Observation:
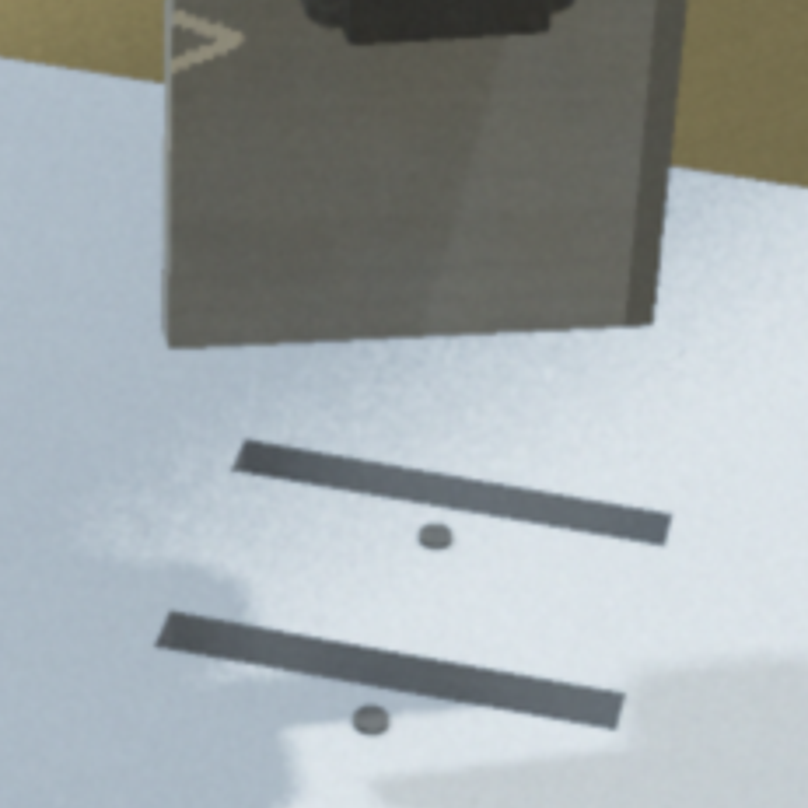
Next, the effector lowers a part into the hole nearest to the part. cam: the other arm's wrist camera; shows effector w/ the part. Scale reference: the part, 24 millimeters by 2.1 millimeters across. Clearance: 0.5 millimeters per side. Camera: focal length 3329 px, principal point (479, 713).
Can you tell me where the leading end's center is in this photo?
(410, 331)
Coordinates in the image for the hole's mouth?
(389, 669)
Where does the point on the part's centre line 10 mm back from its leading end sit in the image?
(421, 138)
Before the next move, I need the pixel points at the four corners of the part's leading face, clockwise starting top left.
(160, 332), (642, 310), (654, 329), (167, 352)
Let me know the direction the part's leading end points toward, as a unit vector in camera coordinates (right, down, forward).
[-0.06, 0.84, 0.54]
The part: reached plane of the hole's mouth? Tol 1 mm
No
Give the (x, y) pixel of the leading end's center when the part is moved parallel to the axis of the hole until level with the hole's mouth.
(391, 680)
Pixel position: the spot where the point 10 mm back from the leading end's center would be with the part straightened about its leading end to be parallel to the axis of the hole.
(420, 154)
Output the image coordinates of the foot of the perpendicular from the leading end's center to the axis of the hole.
(409, 320)
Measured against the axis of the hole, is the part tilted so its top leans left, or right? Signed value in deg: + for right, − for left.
0
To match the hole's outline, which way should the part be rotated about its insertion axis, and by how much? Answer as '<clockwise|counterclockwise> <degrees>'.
clockwise 24
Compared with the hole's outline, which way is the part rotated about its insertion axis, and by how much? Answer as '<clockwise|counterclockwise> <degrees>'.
counterclockwise 24
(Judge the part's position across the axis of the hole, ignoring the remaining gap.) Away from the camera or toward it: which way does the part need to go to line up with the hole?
away
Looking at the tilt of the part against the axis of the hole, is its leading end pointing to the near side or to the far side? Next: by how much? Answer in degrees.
9° to the near side
